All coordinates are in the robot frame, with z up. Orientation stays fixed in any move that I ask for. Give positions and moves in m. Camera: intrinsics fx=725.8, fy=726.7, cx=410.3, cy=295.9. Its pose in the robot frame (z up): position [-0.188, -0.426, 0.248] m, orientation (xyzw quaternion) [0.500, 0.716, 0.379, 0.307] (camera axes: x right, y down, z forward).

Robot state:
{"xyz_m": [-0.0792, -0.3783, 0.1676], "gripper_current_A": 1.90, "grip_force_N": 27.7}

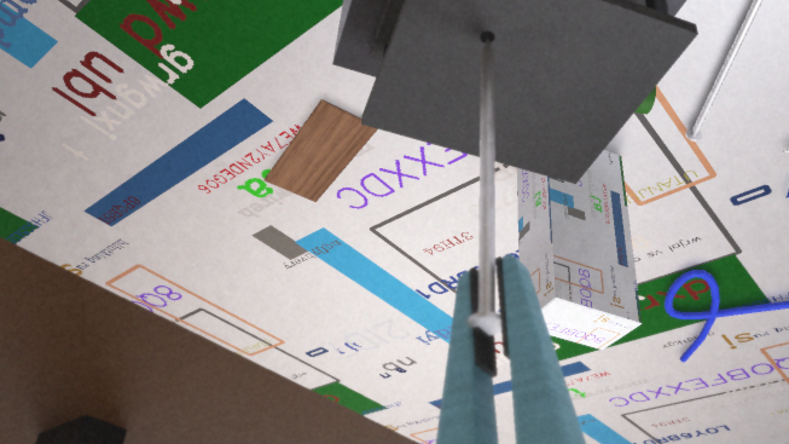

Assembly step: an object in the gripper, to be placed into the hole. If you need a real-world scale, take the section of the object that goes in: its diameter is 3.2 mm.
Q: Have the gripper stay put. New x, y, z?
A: [-0.0792, -0.3783, 0.1676]
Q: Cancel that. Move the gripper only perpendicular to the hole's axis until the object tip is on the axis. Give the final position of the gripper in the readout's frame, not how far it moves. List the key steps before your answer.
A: Now at [-0.0792, -0.3783, 0.1676]
Move by [0.0000, -0.0001, 0.0000]
x: -0.0792 + 0.0000 = -0.0792
y: -0.3783 - 0.0001 = -0.3784
z: 0.1676 + 0.0000 = 0.1676
Answer: [-0.0792, -0.3784, 0.1676]
